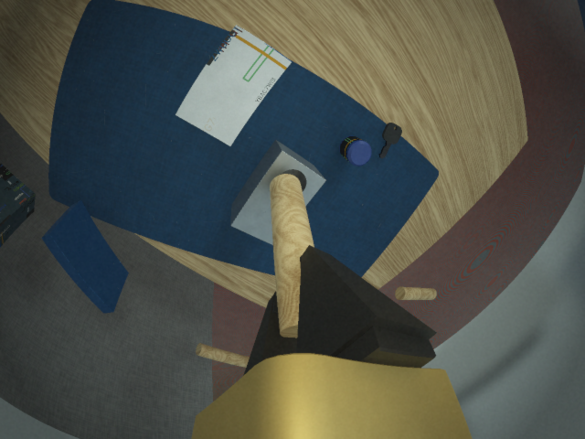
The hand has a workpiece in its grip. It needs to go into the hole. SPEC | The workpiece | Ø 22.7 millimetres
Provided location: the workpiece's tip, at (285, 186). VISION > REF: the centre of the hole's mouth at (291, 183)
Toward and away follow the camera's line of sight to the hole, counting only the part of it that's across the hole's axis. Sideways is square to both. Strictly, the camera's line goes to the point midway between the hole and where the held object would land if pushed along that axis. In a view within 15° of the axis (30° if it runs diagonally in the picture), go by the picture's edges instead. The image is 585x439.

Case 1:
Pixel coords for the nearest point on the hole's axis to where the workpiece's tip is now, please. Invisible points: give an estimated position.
(292, 186)
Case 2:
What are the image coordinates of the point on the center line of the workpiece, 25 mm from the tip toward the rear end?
(288, 209)
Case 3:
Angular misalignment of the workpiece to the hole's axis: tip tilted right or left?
right
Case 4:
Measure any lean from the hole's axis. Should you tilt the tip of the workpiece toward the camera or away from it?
away
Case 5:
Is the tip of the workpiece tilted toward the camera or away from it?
toward
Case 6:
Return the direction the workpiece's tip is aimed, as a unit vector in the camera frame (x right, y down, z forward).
[-0.11, -0.71, 0.70]
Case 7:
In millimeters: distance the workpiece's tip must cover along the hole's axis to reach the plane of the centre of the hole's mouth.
4.2 mm
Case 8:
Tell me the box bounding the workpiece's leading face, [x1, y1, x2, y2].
[269, 173, 300, 198]
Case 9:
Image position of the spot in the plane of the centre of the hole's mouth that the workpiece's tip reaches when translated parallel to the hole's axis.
(284, 184)
